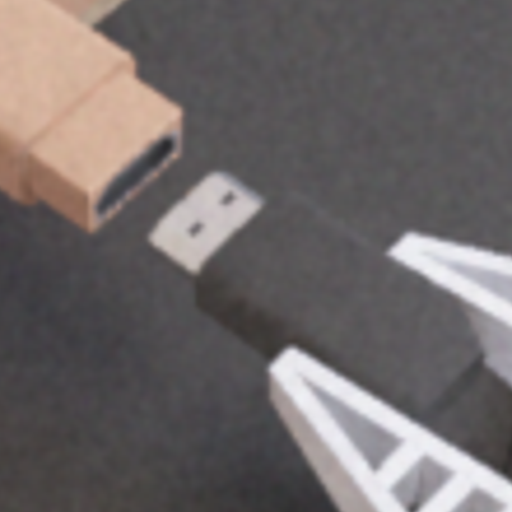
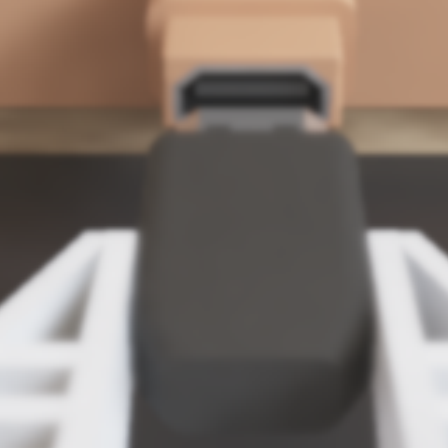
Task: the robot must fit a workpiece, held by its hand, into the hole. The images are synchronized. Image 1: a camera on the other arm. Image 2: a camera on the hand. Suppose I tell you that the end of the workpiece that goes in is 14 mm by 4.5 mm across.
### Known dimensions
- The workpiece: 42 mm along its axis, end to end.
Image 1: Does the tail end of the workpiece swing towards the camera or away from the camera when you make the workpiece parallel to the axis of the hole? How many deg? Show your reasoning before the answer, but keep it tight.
If it were straight, the workpiece would be seen about 65° from end-on
It's seen about 66° from end-on
Its tail end leans 66 - 65 = 1° away from the camera, so its leading end points towards the camera
Answer: towards, 1°
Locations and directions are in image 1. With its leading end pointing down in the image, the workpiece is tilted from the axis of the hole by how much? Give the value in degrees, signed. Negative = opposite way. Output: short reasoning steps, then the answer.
Leading end at (186, 207)
30 mm back along its center line: (374, 340)
If it were straight, that would be at (374, 338)
The difference has a component of 1.3 px down in the image
At about 8.47 px/mm, that's 1.3 / 8.47 = 0.2 mm
Its tail end leans asin(0.2 / 30) = 0° that way
Answer: 0
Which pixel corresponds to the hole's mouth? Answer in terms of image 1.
(136, 172)
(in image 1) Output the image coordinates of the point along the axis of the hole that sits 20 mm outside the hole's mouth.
(258, 257)
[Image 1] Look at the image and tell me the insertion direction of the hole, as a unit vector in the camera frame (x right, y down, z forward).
[-0.75, -0.57, 0.34]
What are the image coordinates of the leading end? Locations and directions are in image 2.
(251, 129)
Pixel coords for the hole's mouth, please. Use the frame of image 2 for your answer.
(251, 92)
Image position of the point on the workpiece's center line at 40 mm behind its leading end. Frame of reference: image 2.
(252, 382)
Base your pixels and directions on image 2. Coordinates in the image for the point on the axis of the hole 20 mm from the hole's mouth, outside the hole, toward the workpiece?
(251, 187)
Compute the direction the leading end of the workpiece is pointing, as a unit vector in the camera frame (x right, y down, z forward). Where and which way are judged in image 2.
[0.00, -0.48, 0.88]
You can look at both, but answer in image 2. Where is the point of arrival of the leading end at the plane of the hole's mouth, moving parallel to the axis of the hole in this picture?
(251, 93)
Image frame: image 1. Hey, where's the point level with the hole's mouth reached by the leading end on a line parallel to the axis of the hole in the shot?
(136, 172)
